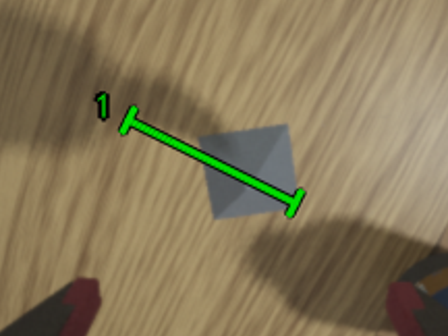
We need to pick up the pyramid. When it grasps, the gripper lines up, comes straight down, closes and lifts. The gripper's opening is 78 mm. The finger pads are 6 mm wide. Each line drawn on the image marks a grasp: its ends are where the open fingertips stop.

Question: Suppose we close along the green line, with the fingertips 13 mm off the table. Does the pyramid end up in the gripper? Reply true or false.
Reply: false
